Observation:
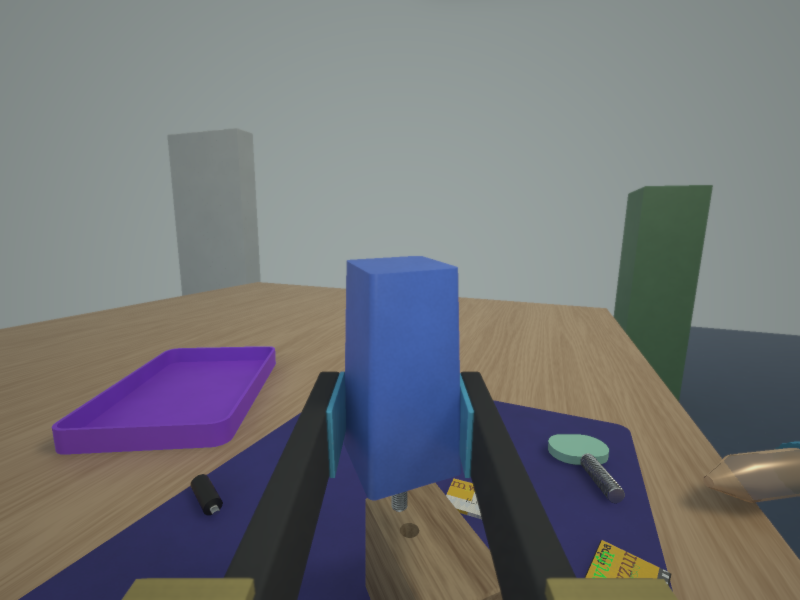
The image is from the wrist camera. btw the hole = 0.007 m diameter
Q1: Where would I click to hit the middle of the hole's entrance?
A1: (409, 530)

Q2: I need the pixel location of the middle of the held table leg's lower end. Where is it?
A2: (399, 505)

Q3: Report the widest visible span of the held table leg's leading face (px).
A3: 16

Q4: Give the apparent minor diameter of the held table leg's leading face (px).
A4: 12

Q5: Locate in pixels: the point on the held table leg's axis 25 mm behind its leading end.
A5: (399, 445)

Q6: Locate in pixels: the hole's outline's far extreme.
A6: (409, 522)

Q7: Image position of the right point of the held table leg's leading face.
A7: (407, 506)

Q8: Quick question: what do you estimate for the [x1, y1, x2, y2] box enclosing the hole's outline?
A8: [399, 522, 419, 537]

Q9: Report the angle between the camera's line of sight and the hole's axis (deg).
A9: 49

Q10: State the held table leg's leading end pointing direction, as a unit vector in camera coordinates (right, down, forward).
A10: [0.00, 0.97, 0.25]

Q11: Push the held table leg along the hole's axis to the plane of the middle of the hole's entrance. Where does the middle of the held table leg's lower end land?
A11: (399, 525)

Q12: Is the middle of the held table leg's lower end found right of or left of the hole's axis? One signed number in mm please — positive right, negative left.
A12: -3.8

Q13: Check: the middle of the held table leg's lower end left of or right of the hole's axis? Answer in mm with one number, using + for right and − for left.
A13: -3.8

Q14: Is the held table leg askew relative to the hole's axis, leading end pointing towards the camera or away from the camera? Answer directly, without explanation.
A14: away

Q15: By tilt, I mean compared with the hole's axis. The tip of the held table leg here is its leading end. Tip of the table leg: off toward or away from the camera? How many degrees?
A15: Away, 4°

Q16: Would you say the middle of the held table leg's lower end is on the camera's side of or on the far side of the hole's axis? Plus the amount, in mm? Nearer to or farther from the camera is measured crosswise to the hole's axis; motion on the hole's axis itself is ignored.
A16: 1.9 mm to the far side

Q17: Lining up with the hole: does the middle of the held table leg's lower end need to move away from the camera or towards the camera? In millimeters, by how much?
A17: 1.9 mm towards

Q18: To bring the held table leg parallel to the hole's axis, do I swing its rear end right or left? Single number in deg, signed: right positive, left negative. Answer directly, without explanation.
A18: 1
